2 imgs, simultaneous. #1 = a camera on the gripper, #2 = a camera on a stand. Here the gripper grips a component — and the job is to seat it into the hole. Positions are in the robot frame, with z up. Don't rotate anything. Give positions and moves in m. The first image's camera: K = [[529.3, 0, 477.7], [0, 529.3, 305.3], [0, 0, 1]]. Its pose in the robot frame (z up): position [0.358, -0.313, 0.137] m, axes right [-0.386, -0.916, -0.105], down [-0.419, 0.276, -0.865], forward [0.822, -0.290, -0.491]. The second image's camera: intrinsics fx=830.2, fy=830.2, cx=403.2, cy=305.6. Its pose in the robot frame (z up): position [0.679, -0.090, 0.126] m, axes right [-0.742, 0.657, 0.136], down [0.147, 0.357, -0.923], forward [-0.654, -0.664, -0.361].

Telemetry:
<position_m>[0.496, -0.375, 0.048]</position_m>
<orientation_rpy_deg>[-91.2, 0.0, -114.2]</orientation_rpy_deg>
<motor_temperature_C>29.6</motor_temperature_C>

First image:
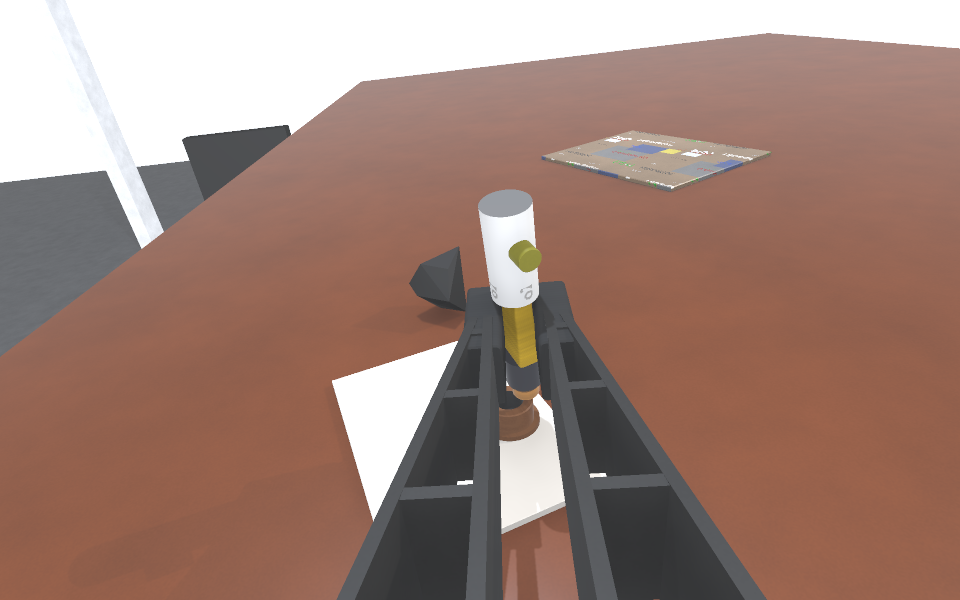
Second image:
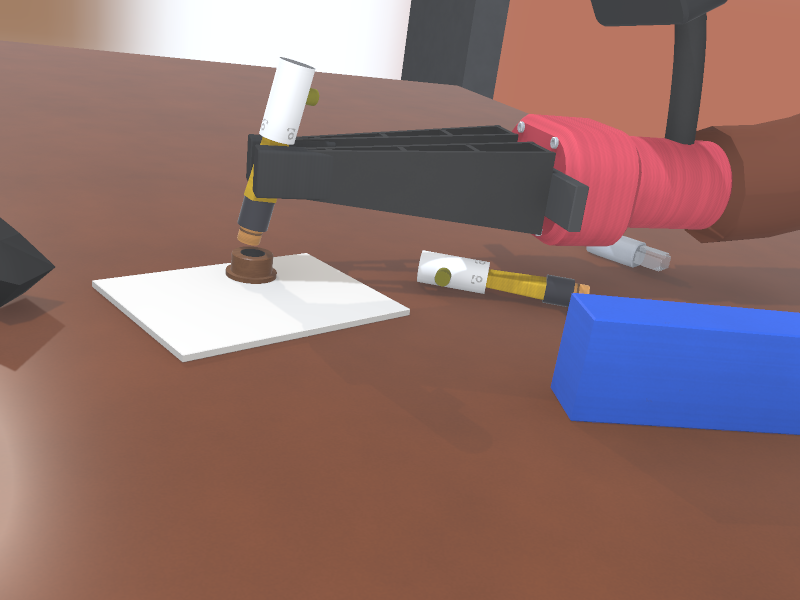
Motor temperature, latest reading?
29.6 C

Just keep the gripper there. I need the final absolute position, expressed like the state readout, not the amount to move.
[0.496, -0.375, 0.048]
